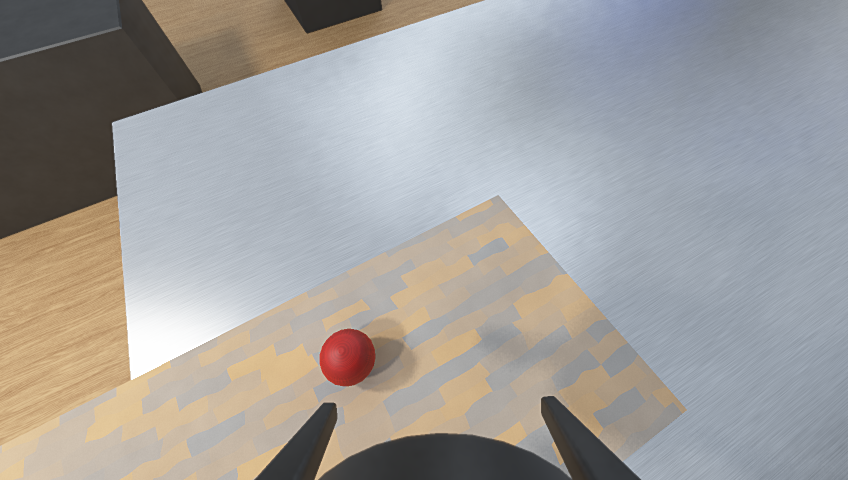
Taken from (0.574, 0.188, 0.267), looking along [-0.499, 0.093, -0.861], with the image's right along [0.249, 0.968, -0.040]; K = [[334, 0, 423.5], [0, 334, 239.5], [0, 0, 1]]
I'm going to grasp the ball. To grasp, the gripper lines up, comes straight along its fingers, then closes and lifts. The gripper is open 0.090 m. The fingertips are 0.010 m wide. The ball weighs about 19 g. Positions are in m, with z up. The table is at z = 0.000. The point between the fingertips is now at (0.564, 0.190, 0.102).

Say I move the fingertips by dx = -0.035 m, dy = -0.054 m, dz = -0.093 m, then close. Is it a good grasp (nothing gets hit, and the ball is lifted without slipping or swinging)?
No.

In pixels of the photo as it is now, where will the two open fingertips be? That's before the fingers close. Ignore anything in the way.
(291, 388) and (415, 384)
